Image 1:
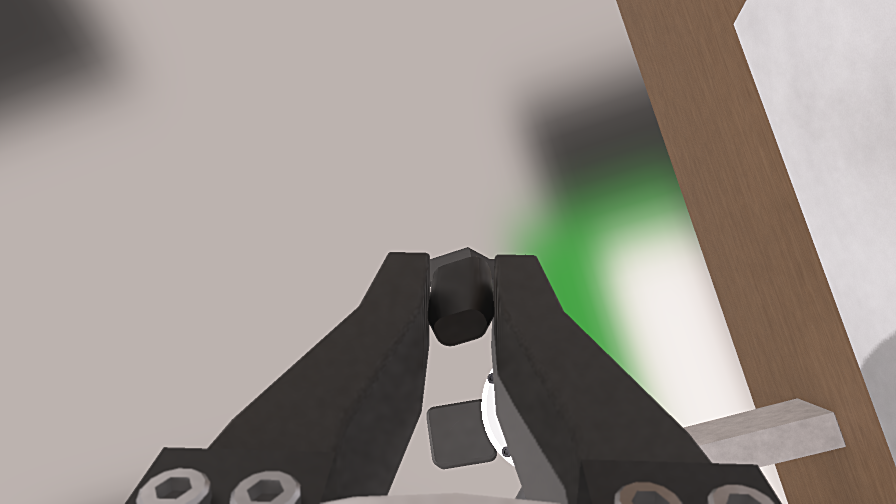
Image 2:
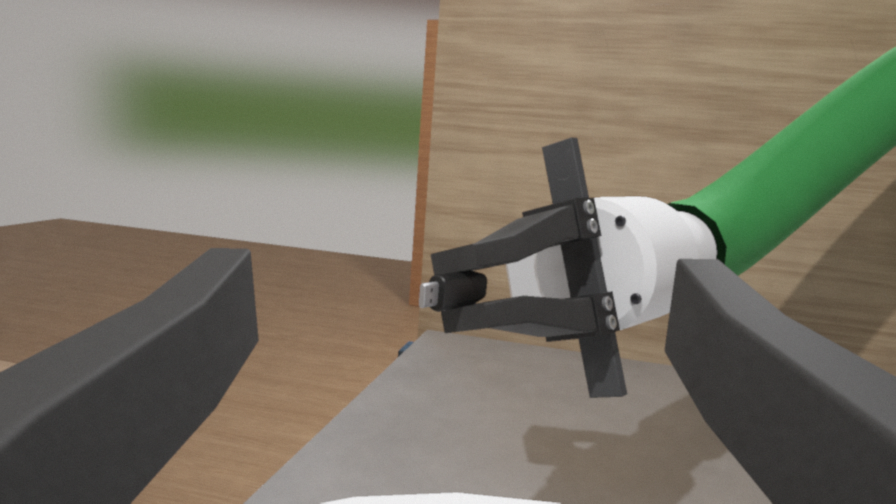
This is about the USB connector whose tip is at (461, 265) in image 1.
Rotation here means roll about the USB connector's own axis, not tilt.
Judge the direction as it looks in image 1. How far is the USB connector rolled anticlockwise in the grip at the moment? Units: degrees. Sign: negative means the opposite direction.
20
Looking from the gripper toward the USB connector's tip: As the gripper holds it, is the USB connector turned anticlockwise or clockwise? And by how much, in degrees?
20° anticlockwise
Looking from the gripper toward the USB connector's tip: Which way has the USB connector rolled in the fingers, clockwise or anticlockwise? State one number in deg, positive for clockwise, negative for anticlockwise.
-20
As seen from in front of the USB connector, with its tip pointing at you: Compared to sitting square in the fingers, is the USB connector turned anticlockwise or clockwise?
Clockwise
